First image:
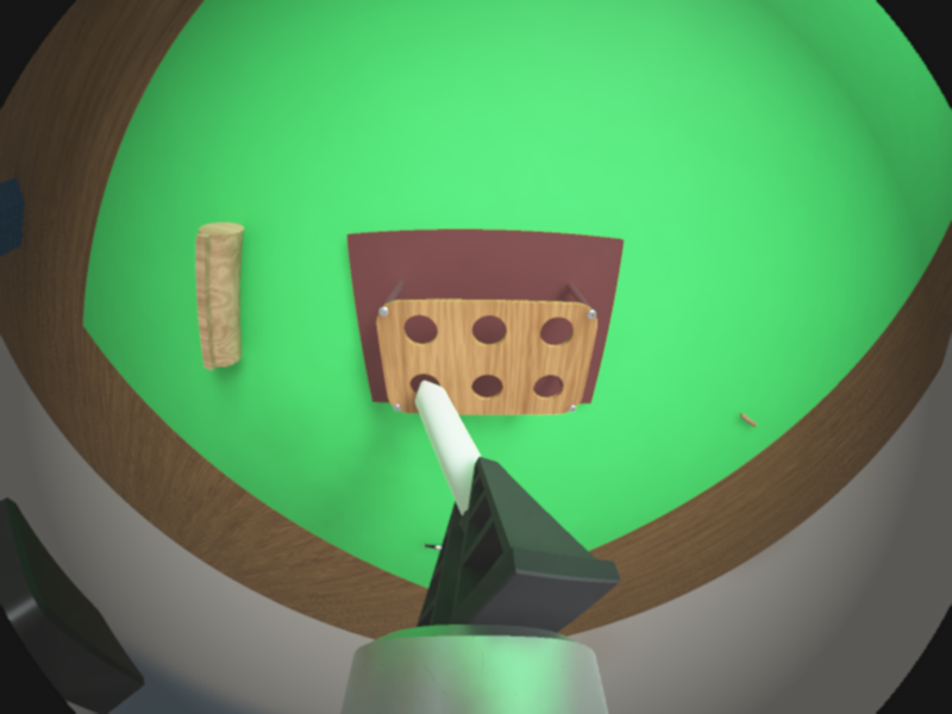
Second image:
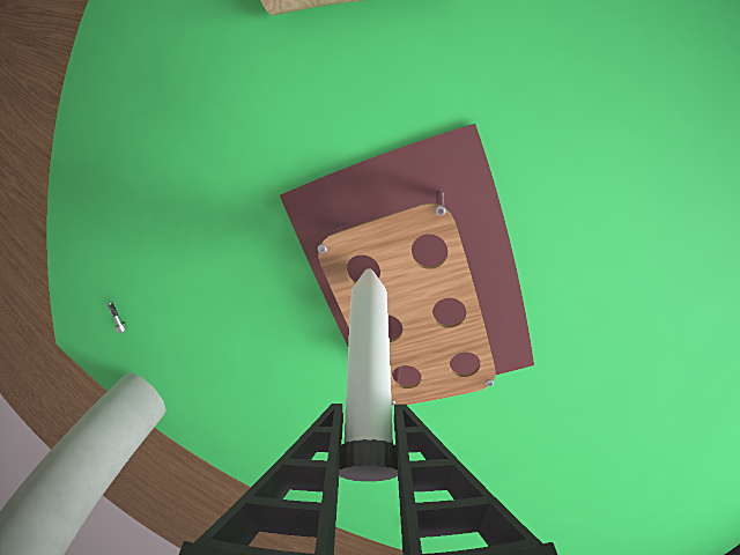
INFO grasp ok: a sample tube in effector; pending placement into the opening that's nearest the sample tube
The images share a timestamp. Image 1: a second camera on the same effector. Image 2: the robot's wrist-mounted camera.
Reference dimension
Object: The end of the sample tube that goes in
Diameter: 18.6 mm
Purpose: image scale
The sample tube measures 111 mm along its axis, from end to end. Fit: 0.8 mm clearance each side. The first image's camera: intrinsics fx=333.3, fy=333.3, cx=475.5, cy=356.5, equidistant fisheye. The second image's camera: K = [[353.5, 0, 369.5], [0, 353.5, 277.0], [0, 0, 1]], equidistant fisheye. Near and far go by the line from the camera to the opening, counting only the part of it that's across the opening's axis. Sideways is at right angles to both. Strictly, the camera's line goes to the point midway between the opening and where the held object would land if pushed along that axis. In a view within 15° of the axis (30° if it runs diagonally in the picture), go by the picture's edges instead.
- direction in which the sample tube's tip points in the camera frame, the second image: [0.00, -0.67, 0.74]
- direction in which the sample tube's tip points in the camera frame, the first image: [-0.36, -0.45, 0.82]
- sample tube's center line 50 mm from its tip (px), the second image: (368,343)

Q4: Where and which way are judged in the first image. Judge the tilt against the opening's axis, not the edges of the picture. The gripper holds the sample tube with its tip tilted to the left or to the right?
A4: The tip is tilted to the left.
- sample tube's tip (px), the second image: (368,271)
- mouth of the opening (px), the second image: (362,271)
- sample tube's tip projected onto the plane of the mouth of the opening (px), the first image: (424,381)
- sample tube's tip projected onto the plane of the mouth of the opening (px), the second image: (369,269)

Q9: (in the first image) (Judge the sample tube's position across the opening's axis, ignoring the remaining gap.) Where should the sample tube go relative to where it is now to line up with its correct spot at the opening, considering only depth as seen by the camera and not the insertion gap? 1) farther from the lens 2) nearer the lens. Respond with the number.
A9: 1

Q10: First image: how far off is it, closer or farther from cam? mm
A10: closer, 4.2 mm
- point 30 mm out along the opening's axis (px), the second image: (350,294)
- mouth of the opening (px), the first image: (424,386)

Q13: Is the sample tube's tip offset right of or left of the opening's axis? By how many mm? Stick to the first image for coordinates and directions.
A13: left, 0.7 mm
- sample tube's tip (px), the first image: (424,384)

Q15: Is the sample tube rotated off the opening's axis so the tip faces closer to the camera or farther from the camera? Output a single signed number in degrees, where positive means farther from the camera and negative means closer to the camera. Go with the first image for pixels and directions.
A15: 8

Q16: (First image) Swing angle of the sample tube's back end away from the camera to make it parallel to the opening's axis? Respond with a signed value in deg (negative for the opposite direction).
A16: 8
